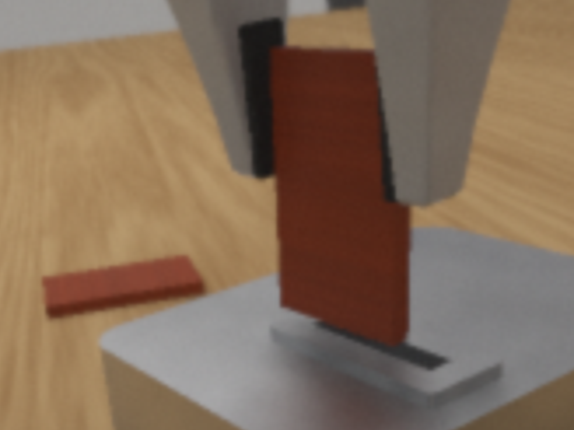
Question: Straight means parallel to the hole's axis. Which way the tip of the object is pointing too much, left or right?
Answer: It points too much to the left.
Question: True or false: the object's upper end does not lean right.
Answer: false
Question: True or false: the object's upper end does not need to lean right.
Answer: true
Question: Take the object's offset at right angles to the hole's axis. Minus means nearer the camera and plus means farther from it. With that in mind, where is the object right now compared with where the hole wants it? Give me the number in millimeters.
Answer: +2.1 mm
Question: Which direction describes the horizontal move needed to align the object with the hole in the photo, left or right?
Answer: Right
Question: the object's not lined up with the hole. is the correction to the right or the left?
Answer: to the right
